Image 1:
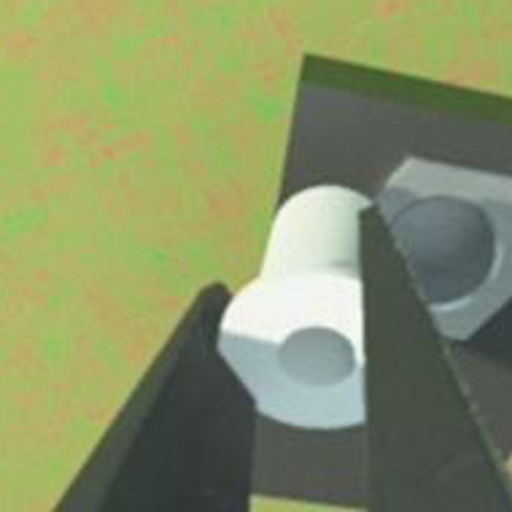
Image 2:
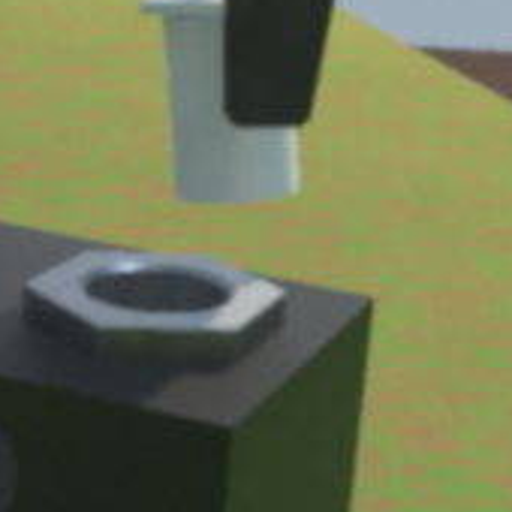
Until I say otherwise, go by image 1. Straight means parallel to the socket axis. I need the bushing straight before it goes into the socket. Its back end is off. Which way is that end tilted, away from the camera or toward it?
Away from the camera.
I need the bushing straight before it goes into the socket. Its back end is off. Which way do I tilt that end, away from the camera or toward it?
Toward the camera.
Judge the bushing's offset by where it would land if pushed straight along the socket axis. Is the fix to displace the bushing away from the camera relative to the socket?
Yes
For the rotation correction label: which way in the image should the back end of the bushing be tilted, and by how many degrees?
Right, 6°
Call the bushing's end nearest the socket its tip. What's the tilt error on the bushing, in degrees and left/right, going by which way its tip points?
6° right
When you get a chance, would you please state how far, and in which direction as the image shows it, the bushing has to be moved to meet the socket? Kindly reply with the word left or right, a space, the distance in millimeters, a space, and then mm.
right 18.7 mm
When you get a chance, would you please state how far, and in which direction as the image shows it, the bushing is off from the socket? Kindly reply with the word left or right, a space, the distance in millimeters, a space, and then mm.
left 18.7 mm
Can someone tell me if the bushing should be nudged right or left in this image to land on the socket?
It should be nudged right.
